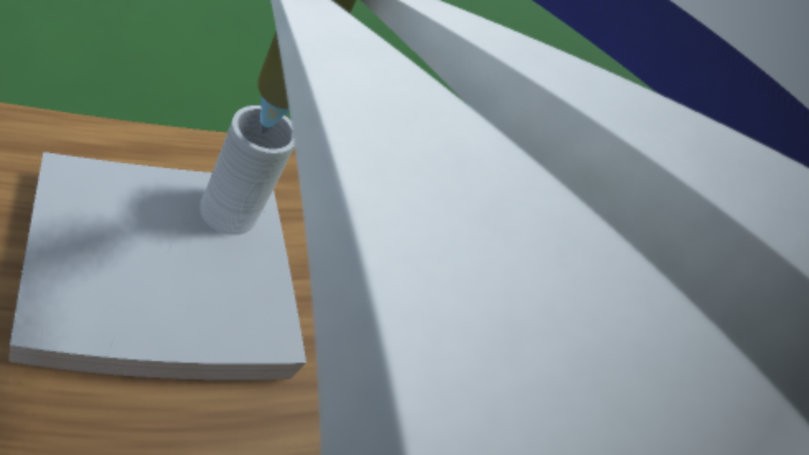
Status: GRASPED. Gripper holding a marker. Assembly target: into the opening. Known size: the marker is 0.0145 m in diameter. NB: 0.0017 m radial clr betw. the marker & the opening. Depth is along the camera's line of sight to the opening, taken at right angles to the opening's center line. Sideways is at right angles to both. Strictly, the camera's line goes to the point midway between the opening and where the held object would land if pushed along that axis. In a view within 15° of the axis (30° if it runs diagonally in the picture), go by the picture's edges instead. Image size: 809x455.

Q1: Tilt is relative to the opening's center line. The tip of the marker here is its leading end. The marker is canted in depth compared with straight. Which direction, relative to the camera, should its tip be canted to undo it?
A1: Toward the camera
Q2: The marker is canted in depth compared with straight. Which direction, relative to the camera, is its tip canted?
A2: Away from the camera
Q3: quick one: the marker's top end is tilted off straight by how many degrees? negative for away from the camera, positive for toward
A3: +20°
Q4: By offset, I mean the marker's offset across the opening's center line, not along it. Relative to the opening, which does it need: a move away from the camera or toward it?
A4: away
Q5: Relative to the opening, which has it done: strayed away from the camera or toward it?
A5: toward
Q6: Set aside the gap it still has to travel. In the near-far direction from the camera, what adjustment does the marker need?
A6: Move it farther from the camera.
